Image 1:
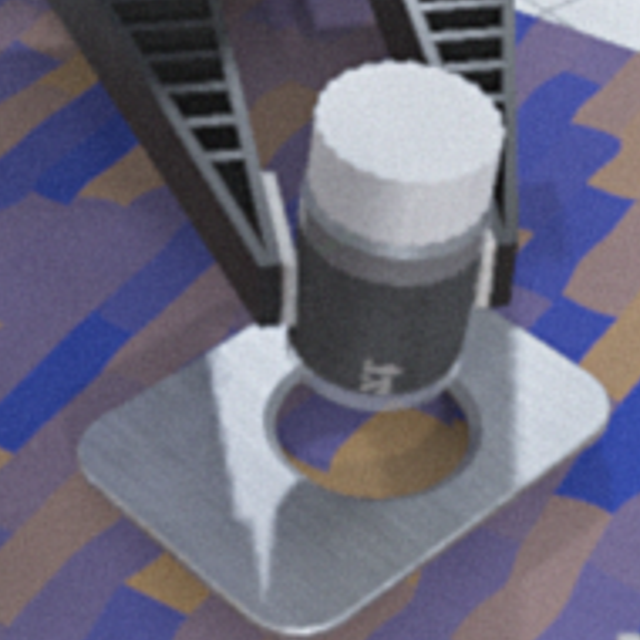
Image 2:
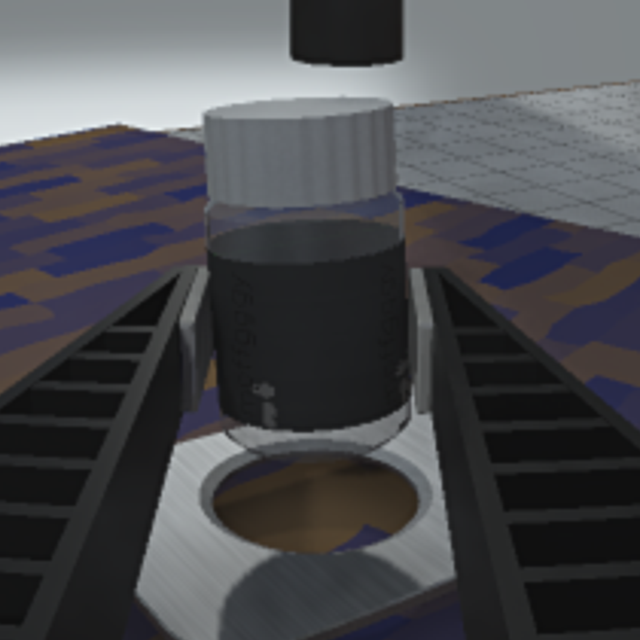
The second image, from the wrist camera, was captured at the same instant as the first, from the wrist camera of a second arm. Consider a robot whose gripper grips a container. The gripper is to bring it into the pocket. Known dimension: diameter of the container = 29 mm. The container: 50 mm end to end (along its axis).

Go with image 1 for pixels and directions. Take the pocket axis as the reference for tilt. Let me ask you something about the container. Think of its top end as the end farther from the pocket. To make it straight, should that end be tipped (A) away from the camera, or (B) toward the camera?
A
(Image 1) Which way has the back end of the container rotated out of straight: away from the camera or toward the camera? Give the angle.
Toward the camera, 3.8°
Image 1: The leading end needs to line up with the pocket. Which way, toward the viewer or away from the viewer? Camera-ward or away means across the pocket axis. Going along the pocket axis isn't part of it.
Toward
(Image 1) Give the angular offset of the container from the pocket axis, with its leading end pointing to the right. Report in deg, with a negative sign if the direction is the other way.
-3.9
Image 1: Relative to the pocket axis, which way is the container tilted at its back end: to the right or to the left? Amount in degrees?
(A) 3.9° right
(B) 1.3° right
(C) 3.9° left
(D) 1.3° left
A
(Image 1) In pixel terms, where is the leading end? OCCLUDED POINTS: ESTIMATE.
(370, 353)
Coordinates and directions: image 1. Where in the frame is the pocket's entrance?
(372, 421)
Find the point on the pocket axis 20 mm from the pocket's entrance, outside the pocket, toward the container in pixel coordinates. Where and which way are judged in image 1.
(378, 332)
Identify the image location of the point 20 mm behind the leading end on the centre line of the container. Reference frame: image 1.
(385, 266)
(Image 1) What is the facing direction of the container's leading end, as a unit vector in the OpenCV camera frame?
[-0.07, 0.69, 0.72]
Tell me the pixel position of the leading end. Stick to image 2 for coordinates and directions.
(316, 429)
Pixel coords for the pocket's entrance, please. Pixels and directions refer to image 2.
(315, 491)
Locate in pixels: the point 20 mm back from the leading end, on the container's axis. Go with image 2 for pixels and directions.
(309, 305)
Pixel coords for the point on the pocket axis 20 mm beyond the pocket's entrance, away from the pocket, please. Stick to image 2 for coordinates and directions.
(314, 379)
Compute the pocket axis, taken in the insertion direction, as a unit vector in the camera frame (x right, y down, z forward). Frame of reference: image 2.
[0.00, 0.99, 0.17]
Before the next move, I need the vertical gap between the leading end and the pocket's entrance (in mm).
12.8
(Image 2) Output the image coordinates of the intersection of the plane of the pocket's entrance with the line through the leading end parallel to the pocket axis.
(317, 501)
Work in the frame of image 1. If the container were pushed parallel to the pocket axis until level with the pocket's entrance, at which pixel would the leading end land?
(367, 409)
